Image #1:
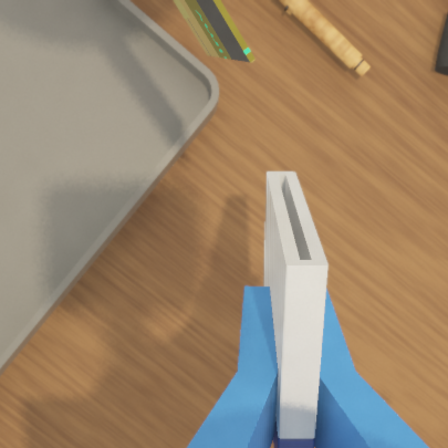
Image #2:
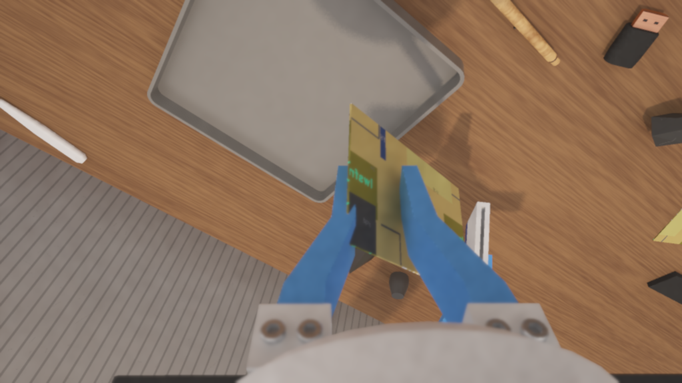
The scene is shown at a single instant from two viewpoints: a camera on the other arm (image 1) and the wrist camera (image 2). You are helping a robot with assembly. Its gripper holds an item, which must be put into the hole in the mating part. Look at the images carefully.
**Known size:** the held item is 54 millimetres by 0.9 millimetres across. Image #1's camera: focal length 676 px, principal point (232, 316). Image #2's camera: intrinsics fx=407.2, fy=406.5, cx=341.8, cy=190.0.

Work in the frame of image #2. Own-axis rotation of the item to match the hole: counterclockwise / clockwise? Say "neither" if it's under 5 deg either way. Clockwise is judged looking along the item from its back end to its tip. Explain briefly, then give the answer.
Across its tip, its midline runs from (458, 191) to (468, 292)
Matched to the hole, that would run from (466, 189) to (460, 293)
So it's rolled about 10° counterclockwise
Answer: clockwise
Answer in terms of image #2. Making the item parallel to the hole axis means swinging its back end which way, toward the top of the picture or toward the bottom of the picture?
down
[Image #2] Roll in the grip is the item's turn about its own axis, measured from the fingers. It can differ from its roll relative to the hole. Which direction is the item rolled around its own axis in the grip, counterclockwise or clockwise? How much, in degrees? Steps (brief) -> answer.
Across its tip, its midline runs from (458, 191) to (468, 292)
Square in the fingers, that would run from (455, 192) to (471, 292)
So it's rolled about 3° clockwise
Answer: 3 deg clockwise
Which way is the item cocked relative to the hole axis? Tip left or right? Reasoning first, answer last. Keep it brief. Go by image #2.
Tip at (463, 239)
50 mm back along its center line: (406, 203)
If it were straight, that would be at (482, 202)
The difference has a component of 72.7 px left
At about 2.68 px/mm, that's 72.7 / 2.68 = 27.1 mm
Its back end leans asin(27.1 / 50) = 33° that way, so its tip points right
Answer: right
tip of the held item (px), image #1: (227, 57)
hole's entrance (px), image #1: (291, 209)
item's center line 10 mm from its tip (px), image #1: (196, 7)
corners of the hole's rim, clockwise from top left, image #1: (277, 174), (285, 174), (311, 258), (299, 258)
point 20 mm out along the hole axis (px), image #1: (296, 109)
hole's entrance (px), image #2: (481, 254)
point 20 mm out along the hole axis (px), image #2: (488, 244)
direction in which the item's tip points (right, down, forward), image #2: [0.65, 0.36, 0.67]
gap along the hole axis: 29.3 mm
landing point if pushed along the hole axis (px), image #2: (455, 253)
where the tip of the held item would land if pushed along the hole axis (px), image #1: (226, 211)
